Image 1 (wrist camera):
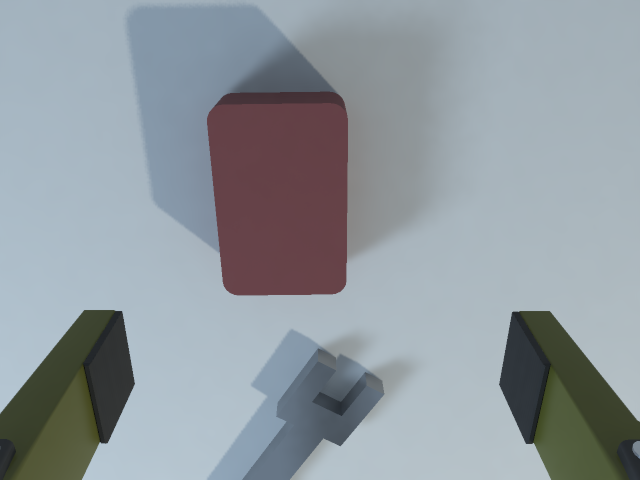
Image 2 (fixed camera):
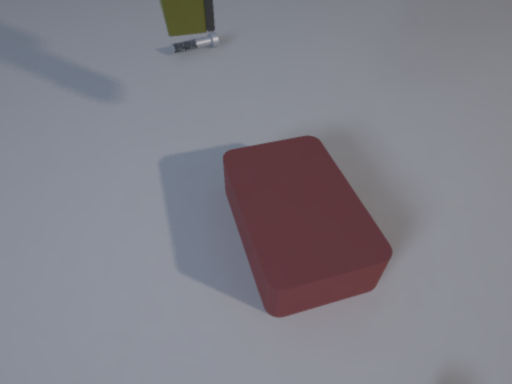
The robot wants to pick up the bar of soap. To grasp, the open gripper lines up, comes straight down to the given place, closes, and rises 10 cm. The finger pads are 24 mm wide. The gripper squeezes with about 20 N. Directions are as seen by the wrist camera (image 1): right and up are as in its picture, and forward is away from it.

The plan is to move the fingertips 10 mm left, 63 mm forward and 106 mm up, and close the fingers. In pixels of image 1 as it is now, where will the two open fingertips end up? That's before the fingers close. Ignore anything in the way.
(159, 34) and (421, 36)

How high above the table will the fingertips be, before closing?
7 mm

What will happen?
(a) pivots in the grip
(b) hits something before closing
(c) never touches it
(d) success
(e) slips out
c
